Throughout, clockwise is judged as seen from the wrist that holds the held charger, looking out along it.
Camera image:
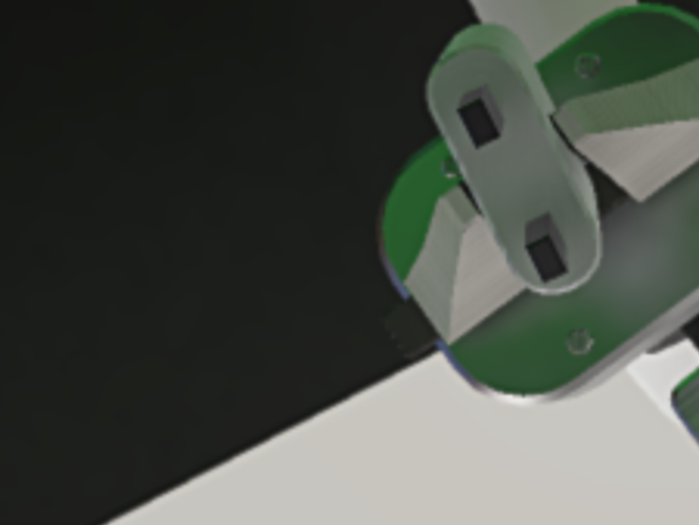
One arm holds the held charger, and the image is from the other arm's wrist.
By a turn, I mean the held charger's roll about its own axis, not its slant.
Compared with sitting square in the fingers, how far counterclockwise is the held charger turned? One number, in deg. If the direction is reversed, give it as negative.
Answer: 11.2
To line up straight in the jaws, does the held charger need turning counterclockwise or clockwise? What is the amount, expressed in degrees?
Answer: Clockwise, 11.2 degrees
